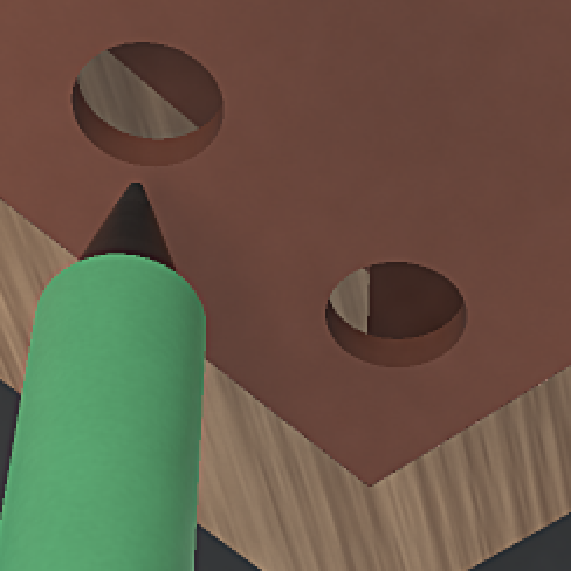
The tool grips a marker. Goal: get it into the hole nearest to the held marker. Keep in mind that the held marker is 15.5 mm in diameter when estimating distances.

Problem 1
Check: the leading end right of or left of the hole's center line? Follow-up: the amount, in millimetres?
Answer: Right, 0.2 mm
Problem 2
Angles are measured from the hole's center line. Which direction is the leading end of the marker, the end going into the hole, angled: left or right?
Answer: left
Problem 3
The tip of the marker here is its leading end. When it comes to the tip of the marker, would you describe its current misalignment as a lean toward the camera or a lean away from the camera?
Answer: Away
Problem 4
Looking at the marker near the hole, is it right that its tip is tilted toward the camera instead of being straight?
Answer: No
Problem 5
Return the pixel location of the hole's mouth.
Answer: [147, 105]
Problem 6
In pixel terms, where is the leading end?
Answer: [135, 188]
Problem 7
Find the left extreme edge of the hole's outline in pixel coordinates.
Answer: [72, 92]
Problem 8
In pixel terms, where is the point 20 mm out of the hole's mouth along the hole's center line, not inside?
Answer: [127, 227]
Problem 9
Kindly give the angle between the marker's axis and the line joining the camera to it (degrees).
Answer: 31.3°
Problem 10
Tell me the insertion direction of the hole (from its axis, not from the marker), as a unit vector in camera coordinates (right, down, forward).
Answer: [0.06, -0.68, 0.73]
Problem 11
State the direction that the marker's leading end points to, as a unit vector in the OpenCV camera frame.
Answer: [0.00, -0.59, 0.81]
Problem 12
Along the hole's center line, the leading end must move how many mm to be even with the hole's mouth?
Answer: 13.8 mm
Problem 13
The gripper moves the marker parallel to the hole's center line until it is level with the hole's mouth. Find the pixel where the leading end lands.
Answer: [149, 106]
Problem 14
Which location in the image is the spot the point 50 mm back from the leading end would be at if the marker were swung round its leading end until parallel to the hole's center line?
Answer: [73, 566]
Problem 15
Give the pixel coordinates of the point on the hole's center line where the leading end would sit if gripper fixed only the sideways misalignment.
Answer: [133, 188]
